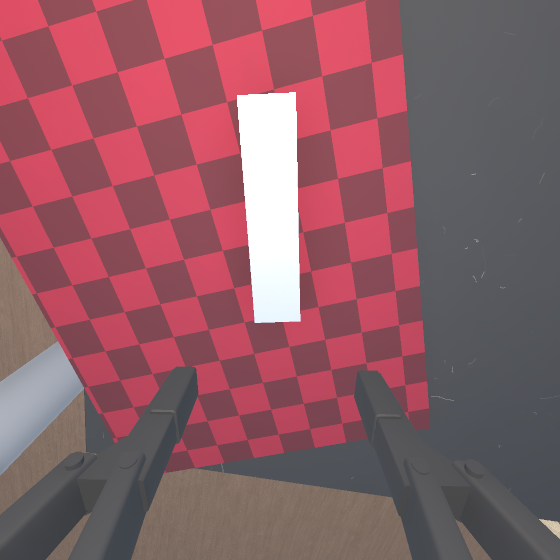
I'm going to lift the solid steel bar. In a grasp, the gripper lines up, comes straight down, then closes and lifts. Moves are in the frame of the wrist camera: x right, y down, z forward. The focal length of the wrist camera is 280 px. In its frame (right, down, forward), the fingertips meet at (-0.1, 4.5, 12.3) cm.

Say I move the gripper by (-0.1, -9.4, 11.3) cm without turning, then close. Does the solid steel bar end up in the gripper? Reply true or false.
true

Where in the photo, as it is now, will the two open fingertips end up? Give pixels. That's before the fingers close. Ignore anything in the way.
(236, 220) and (318, 222)

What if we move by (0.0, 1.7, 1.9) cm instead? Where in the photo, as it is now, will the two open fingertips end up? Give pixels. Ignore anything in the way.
(208, 401) and (345, 404)

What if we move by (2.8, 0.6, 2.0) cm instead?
(264, 377) and (400, 380)
